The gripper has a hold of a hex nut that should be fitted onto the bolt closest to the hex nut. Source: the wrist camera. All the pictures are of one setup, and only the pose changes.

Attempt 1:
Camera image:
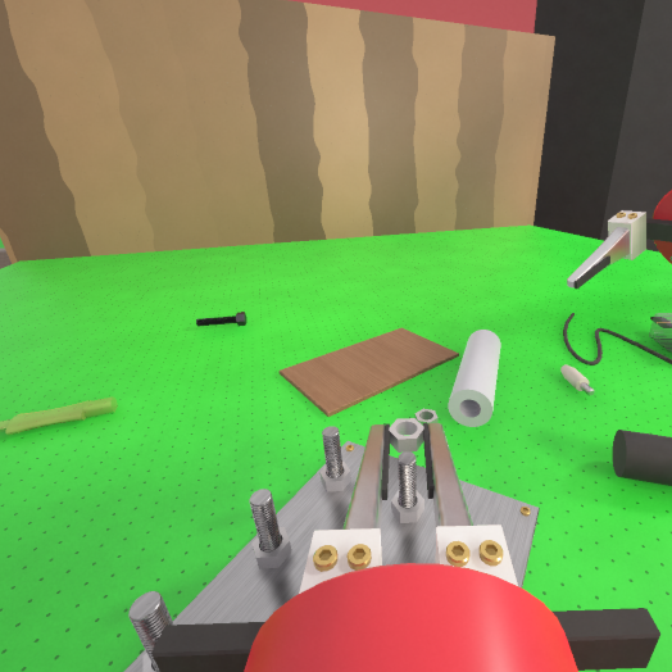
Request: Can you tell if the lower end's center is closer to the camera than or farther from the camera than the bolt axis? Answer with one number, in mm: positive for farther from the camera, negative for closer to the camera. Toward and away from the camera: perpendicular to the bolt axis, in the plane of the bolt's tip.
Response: 0
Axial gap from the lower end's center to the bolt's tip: 8 mm

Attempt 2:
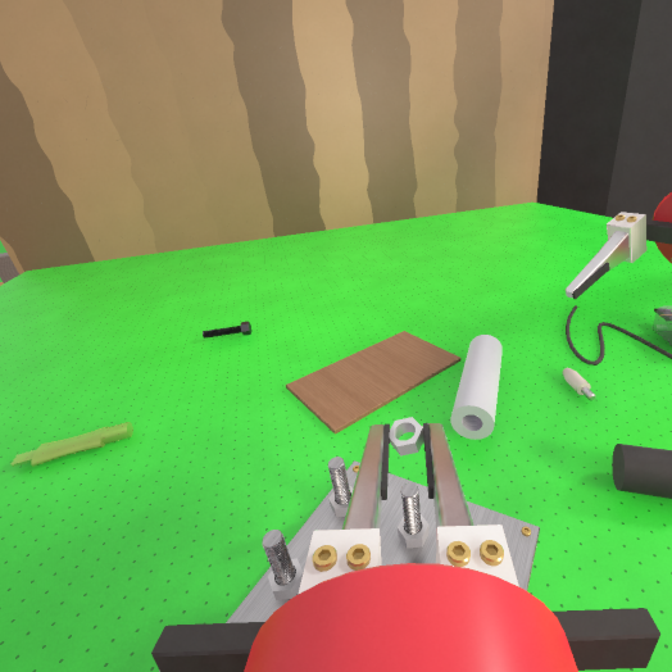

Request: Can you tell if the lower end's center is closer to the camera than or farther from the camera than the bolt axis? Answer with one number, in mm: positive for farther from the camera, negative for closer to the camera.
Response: 3
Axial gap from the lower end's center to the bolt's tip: 25 mm

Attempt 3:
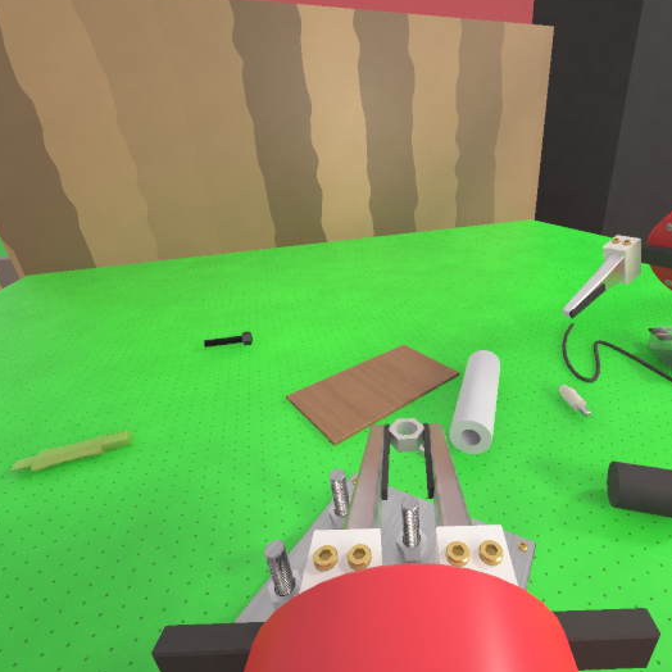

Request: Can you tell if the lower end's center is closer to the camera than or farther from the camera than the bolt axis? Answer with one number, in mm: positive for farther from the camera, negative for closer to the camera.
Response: 1
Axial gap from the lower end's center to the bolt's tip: 34 mm

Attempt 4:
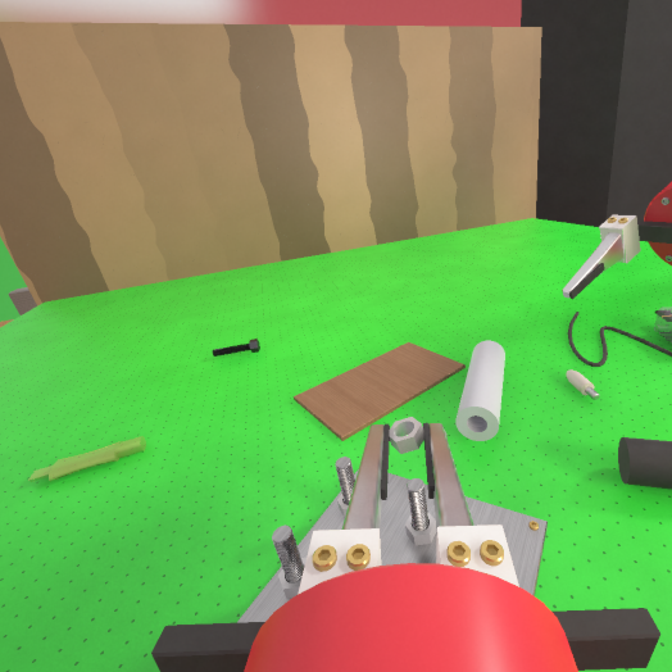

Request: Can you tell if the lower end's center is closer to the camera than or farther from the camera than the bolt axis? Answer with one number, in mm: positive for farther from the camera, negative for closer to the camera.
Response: -2
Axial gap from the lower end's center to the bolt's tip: 26 mm
